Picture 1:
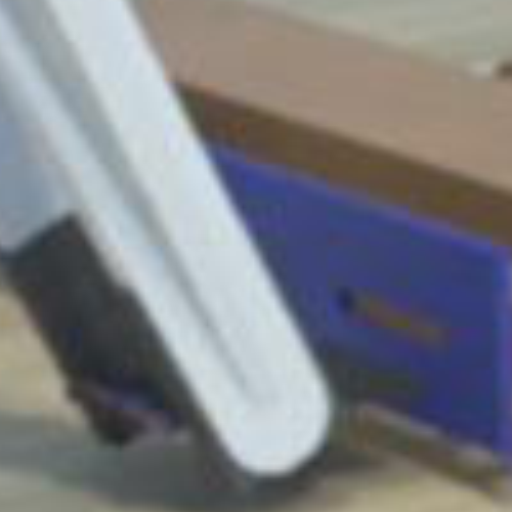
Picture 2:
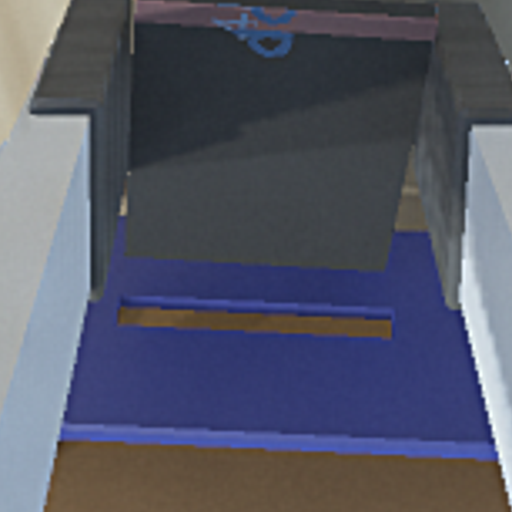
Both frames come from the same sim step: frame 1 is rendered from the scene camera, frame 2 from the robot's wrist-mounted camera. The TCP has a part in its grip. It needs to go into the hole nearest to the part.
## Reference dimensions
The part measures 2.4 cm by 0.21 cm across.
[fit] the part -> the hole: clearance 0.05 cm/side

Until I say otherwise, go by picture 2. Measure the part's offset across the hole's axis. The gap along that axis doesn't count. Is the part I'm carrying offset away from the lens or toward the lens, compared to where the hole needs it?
It's offset away from the lens.
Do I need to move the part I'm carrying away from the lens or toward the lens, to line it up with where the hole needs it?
I need to move it toward the lens.
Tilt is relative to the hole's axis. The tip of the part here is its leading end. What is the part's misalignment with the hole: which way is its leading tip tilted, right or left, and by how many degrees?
Left, 2 degrees
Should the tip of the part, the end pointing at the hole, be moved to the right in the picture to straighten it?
Yes
